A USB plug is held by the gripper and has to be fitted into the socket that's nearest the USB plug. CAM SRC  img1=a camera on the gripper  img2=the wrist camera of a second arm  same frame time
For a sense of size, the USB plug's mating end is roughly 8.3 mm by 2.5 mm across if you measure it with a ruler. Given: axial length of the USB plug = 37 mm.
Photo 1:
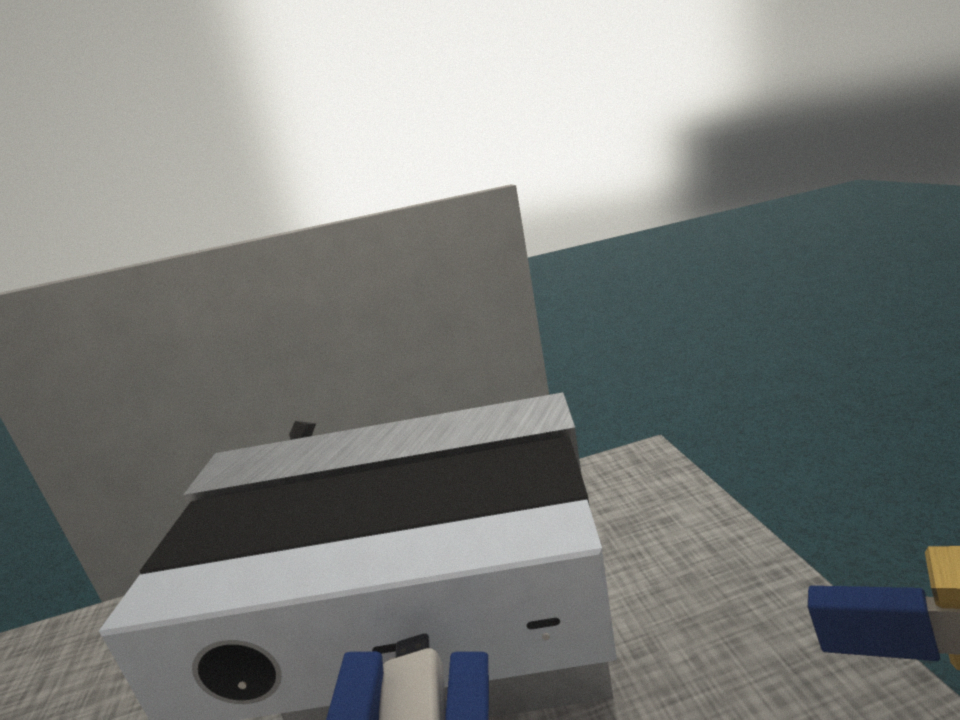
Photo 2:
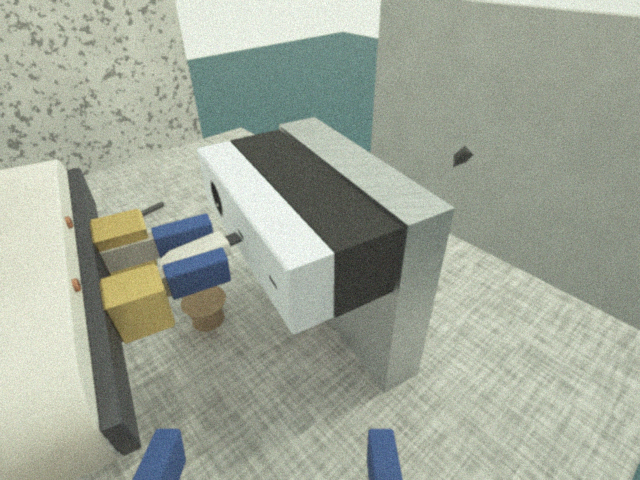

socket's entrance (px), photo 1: [388, 648]
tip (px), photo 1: [412, 639]
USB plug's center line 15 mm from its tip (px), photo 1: [412, 697]
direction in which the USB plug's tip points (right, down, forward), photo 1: [-0.12, -0.40, 0.91]
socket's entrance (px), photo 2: [240, 234]
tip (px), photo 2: [238, 236]
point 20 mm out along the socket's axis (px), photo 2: [200, 247]
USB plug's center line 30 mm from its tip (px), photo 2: [176, 263]
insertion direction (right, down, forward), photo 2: [0.87, -0.30, 0.40]
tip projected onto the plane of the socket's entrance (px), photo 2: [244, 234]
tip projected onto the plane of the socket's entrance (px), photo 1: [413, 629]

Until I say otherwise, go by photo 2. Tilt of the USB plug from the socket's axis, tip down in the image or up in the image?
up

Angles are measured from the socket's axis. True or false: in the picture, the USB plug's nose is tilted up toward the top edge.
True

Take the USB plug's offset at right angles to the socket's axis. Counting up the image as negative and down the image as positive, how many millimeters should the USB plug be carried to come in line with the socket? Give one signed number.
-1 mm

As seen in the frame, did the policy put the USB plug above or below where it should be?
Below

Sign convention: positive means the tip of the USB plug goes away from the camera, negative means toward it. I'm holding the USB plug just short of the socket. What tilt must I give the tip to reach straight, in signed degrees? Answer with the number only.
-2

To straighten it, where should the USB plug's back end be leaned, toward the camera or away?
It should be leaned away from the camera.

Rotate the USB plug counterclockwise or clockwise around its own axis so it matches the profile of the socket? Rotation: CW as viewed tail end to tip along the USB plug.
clockwise

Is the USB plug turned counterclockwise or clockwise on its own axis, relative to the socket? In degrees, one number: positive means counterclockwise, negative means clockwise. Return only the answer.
6

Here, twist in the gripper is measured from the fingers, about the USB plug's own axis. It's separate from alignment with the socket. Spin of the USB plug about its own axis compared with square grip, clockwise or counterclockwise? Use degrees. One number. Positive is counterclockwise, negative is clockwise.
16

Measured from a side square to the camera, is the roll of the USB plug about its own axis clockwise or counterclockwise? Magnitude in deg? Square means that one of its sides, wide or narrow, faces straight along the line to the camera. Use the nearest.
clockwise, 32 degrees

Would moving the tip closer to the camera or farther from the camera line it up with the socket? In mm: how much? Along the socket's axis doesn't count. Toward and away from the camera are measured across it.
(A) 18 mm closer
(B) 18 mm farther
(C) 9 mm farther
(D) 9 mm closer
C
